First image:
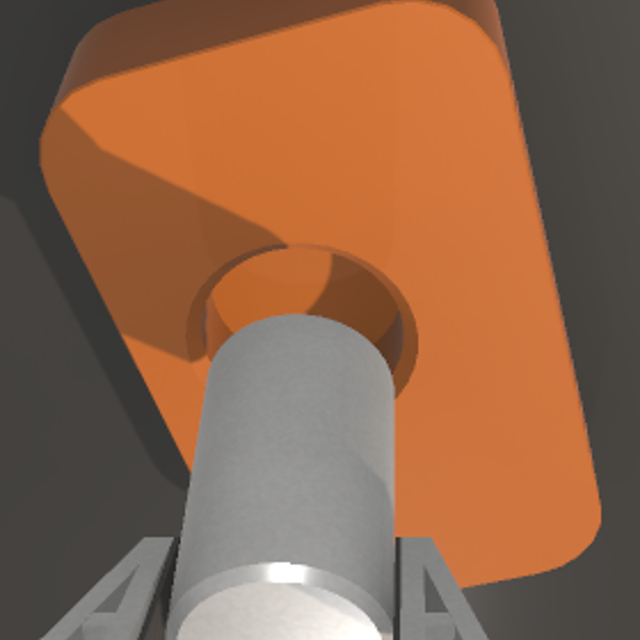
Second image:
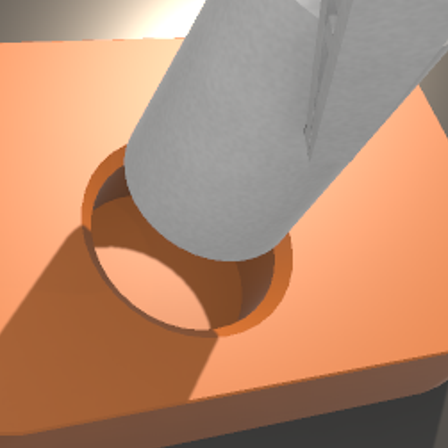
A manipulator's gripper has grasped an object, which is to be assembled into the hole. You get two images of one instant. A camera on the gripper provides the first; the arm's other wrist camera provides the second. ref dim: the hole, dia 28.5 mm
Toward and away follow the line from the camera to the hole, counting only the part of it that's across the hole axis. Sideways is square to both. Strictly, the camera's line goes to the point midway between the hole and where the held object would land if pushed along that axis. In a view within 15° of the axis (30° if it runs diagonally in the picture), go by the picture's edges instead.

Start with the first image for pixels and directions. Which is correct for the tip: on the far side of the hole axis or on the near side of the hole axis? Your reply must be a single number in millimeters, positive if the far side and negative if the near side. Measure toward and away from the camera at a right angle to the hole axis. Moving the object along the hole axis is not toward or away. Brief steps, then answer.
The first image: tip at (301, 386), hole at (302, 344)
The second image: tip at (207, 183), hole at (189, 230)
Let g be the gap along the axis, d the offset away from the first image's camera, and s the offset to the right in the first image
s ≈ 0.2 mm
In the first image it looks 5.5 mm out along the axis: 0.58 g + 0.81 d = 5.5
In the second image it looks -1.8 mm across the axis (right is positive): 0.88 d - 0.47 s = -1.8
Solving: g = 12.2 mm, d = -1.9 mm
Answer: -1.9
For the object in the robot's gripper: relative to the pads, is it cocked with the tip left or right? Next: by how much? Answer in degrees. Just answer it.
left, 1 degree
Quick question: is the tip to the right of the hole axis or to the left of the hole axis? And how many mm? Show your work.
Tip at (301, 386), hole at (302, 344)
Gap along the axis ≈ 12.1 mm
Pushed straight in, it lands at (305, 333)
Its miss has a component of 1.8 px right
Scale that way ≈ 7.2 px/mm
Offset = 1.8 / 7.2 = 0.2 mm
Answer: right, 0.2 mm
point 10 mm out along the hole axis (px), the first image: (299, 388)
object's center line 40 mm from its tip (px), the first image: (284, 607)
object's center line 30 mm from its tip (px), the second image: (302, 48)
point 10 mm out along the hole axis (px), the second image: (214, 195)
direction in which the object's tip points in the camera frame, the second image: [-0.29, 0.61, 0.73]
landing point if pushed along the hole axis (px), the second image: (177, 226)
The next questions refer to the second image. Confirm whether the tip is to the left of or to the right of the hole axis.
left
